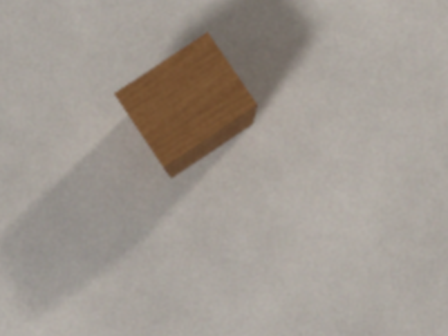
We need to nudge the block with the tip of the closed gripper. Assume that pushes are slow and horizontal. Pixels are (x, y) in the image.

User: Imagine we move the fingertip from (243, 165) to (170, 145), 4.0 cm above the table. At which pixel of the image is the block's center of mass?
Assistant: (188, 109)

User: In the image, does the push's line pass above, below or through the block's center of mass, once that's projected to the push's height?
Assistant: Below it

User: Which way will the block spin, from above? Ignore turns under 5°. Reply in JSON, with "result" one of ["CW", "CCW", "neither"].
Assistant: {"result": "CW"}
